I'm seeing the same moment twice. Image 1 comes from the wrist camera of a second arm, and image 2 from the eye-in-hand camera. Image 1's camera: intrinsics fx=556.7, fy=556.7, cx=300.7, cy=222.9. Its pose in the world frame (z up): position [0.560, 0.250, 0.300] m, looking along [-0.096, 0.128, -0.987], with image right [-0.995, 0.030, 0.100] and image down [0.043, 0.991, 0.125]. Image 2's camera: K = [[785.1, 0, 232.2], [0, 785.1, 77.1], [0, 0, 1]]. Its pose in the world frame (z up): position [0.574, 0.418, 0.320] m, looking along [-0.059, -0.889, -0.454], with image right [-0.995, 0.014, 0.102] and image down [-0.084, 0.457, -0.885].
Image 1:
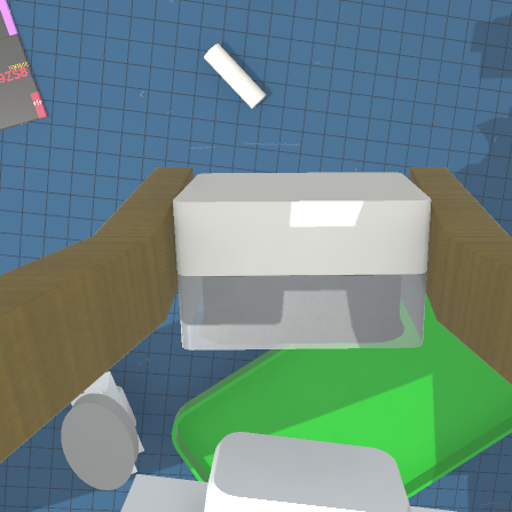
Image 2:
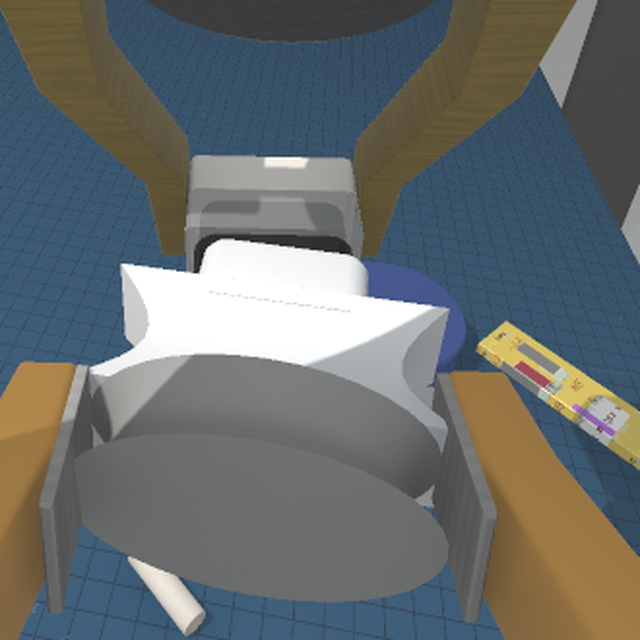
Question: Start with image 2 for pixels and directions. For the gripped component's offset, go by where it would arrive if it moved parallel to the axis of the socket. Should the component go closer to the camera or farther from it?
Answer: Farther
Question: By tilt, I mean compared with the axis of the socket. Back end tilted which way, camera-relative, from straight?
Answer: Toward the camera.
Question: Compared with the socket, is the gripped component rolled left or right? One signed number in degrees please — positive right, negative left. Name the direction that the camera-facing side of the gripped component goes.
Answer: 0
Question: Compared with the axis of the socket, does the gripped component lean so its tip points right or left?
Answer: right
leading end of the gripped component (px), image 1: (310, 469)
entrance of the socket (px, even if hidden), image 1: (301, 315)
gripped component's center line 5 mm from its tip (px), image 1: (306, 497)
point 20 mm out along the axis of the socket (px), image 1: (301, 412)
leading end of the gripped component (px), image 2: (284, 279)
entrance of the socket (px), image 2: (272, 268)
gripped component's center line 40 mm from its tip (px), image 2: (256, 469)
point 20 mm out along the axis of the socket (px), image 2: (274, 343)
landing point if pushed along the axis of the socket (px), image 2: (281, 211)
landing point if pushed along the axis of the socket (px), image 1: (310, 364)
